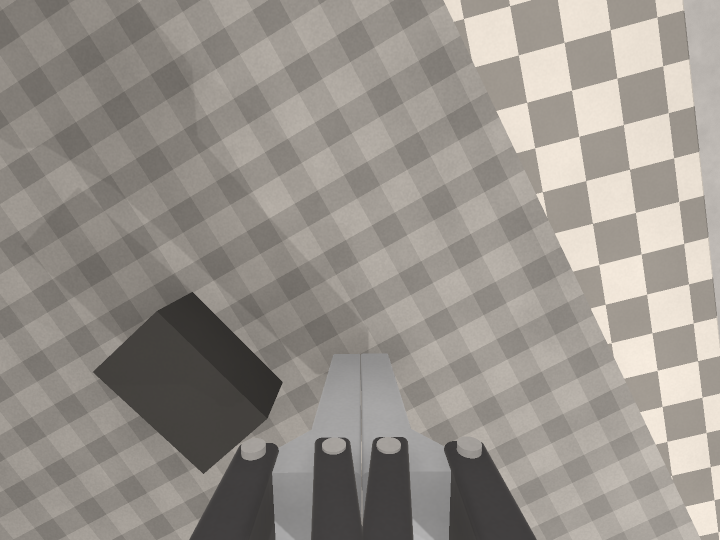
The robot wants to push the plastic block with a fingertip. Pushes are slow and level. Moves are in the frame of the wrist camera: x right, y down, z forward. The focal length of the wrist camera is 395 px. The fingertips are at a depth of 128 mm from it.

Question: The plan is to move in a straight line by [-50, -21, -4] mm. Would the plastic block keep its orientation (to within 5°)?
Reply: No
